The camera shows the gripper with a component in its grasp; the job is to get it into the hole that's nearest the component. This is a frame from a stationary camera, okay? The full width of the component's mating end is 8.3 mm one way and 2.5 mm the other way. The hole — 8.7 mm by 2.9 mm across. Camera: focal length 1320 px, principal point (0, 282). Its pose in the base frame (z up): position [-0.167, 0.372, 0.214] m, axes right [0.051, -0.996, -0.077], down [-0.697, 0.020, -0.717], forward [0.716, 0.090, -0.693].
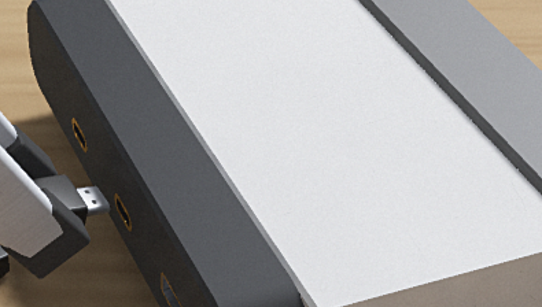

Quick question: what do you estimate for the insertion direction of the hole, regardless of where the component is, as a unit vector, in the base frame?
[0.33, -0.94, 0.00]

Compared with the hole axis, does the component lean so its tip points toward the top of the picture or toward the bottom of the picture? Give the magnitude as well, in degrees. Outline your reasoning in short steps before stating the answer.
Tip at (102, 199)
10 mm back along its center line: (62, 205)
If it were straight, that would be at (59, 210)
The difference has a component of 3.6 px toward the top of the picture
At about 4.56 px/mm, that's 3.6 / 4.56 = 0.8 mm
Its tail end leans asin(0.8 / 10) = 5° that way, so its tip points toward the bottom of the picture
So: 5° down

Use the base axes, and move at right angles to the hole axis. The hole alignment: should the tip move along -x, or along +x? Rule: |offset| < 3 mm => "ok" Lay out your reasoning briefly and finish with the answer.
Move toward the bottom of the picture ≈ 3.9 mm, along [-0.64, -0.22, -0.74]
Move to the far side ≈ 4.2 mm, along [0.70, 0.24, -0.67]
x: 3.9 × -0.64 + 4.2 × 0.7 = 0.4 mm
So: ok

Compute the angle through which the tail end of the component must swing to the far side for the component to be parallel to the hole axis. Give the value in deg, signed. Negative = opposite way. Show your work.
Tip at (102, 199)
10 mm back along its center line: (62, 205)
If it were straight, that would be at (59, 210)
The difference has a component of 2.1 px to the near side
At about 0.95 px/mm, that's 2.1 / 0.95 = 2.2 mm
Its tail end leans asin(2.2 / 10) = 13° that way, so its tip points to the far side
So: 13

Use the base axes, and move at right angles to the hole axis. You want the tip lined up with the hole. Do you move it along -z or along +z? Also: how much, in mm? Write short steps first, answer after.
Move toward the bottom of the picture ≈ 3.9 mm, along [-0.64, -0.22, -0.74]
Move to the far side ≈ 4.2 mm, along [0.70, 0.24, -0.67]
z: 3.9 × -0.74 + 4.2 × -0.67 = -5.7 mm
So: 5.7 mm -z

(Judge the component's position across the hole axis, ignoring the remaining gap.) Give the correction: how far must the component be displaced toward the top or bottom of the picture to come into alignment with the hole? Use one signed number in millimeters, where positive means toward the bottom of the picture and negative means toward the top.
+3.9 mm

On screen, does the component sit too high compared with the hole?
Yes

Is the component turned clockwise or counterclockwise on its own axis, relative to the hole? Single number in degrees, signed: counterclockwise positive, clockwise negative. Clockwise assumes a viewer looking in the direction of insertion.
-2

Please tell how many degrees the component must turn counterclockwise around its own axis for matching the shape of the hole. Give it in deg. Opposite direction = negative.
2

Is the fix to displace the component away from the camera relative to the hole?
Yes

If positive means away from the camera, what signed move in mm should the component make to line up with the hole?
+4.2 mm

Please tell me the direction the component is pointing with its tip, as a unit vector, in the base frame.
[0.42, -0.88, -0.21]
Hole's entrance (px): (123, 212)
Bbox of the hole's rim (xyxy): [116, 198, 129, 226]
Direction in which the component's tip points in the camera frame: [0.92, -0.16, 0.36]
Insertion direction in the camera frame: [0.96, -0.25, 0.15]
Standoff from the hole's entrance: 4.8 mm
